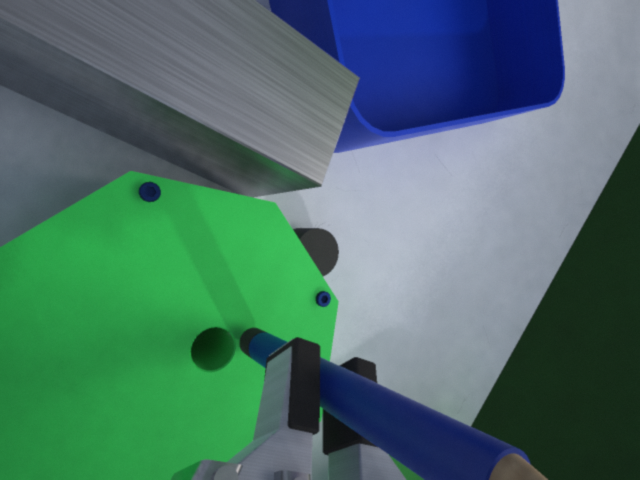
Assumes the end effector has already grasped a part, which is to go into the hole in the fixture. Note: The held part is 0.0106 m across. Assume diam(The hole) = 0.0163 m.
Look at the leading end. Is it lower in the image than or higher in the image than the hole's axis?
Higher

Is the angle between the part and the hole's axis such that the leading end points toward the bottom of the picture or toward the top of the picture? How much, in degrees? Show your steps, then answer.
Leading end at (252,341)
50 mm back along its center line: (312,375)
If it were straight, that would be at (317,389)
The difference has a component of 15.0 px toward the top of the picture
At about 3.62 px/mm, that's 15.0 / 3.62 = 4.1 mm
Its back end leans asin(4.1 / 50) = 5° that way, so its leading end points toward the bottom of the picture
Final answer: Down, 5°

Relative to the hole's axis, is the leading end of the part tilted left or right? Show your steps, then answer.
Leading end at (252,341)
50 mm back along its center line: (312,375)
If it were straight, that would be at (317,389)
The difference has a component of 4.8 px left
At about 3.31 px/mm, that's 4.8 / 3.31 = 1.5 mm
Its back end leans asin(1.5 / 50) = 2° that way, so its leading end points right
Final answer: Right
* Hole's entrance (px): (213,349)
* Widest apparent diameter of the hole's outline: 47 px
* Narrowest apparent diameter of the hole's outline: 40 px
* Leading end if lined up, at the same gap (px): (216,351)
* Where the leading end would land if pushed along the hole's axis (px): (248,338)
